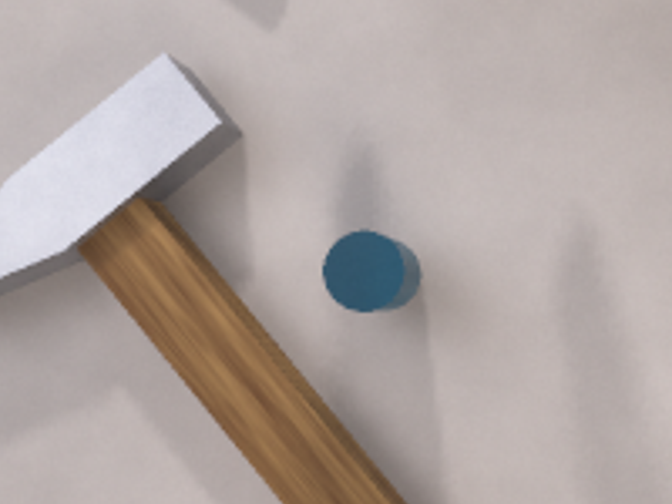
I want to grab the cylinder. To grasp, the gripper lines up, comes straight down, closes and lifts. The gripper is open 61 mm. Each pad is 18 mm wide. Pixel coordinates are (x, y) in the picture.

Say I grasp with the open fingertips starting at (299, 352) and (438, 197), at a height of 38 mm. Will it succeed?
Yes
